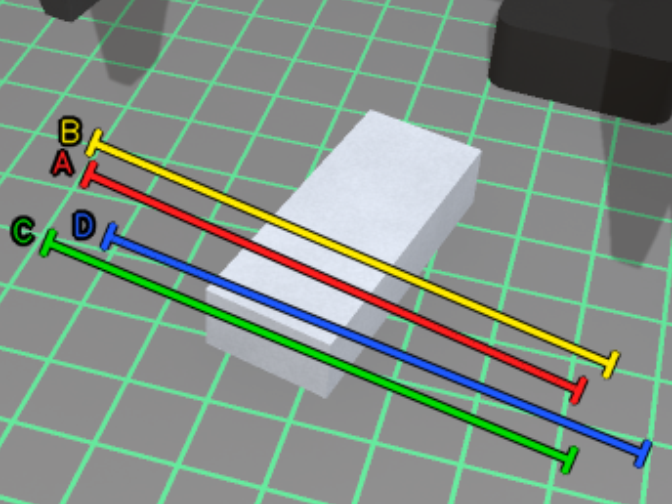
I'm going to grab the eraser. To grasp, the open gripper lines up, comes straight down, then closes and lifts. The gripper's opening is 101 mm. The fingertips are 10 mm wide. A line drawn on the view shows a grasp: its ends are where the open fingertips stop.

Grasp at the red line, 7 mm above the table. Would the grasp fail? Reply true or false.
false
